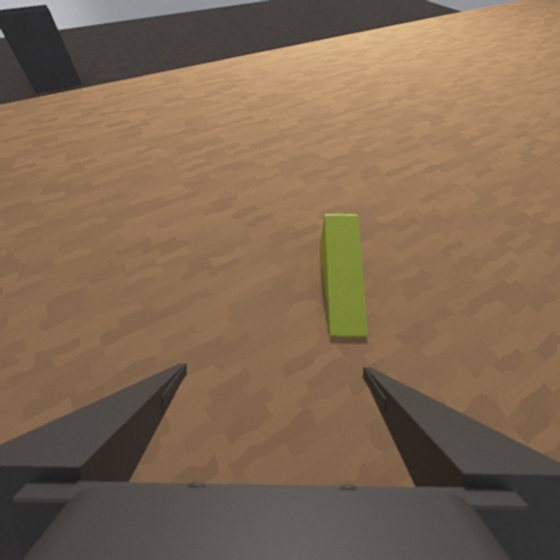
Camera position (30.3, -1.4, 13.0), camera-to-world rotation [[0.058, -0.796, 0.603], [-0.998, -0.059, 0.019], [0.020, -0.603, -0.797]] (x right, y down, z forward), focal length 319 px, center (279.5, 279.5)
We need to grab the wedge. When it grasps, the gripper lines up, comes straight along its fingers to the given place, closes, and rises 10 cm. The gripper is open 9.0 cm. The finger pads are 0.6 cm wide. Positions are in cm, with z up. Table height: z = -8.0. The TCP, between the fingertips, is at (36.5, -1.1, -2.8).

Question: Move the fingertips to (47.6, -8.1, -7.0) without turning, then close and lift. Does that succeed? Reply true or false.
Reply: true

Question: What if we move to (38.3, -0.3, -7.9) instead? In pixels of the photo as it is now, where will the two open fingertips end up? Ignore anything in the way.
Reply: (198, 371) and (332, 373)

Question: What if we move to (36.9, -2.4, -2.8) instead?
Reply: (214, 362) and (387, 365)

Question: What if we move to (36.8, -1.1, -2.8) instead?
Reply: (188, 363) and (362, 366)

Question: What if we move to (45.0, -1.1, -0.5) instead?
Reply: (211, 221) and (357, 224)
